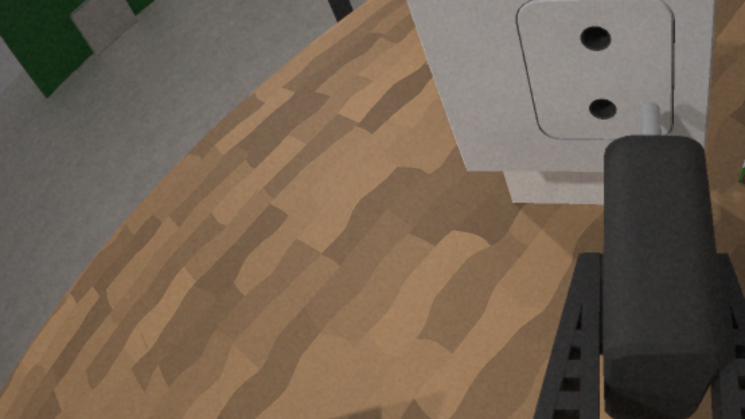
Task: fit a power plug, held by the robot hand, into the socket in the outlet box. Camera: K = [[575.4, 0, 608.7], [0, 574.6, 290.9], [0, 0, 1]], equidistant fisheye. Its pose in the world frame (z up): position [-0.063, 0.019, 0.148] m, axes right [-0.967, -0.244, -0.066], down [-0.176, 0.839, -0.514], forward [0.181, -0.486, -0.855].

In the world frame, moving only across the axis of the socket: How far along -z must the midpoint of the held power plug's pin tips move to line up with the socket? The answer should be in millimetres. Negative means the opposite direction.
-13
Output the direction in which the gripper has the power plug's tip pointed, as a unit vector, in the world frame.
[0.24, -0.97, 0.07]
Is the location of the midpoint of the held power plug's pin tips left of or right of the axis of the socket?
right
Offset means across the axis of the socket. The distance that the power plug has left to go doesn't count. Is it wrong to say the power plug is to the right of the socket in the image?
No
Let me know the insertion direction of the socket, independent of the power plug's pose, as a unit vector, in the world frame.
[0.15, -0.99, 0.00]
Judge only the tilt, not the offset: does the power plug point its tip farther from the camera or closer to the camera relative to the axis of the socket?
closer
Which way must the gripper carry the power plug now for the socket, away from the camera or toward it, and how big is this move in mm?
Toward the camera, 12 mm.
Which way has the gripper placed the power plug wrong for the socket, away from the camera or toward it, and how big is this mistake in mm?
Away from the camera, 12 mm.
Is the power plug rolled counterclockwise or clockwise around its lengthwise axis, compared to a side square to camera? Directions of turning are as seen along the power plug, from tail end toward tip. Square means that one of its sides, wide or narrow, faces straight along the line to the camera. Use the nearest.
clockwise
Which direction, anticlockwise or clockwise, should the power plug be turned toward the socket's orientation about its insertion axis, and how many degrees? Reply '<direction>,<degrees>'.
anticlockwise,4.0
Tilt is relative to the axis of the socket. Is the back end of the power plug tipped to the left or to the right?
right
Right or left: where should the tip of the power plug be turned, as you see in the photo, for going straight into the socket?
right
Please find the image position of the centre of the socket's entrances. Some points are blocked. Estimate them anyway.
[599, 75]
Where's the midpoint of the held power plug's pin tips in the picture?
[646, 138]
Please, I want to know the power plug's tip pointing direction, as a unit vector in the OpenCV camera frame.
[0.00, -0.89, 0.46]
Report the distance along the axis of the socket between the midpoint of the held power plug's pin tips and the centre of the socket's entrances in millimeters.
5 mm
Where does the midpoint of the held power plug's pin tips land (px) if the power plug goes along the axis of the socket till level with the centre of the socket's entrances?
[647, 122]
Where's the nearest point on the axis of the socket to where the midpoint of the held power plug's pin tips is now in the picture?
[596, 91]
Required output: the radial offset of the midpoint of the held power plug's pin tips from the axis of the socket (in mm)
17 mm
